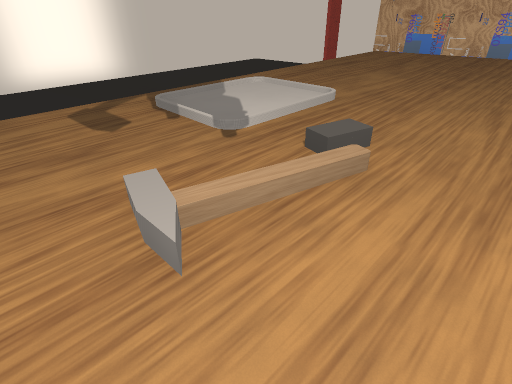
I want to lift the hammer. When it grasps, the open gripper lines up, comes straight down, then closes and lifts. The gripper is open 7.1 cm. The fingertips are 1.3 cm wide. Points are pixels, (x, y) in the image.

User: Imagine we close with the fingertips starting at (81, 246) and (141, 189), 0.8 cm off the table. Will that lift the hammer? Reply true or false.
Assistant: false
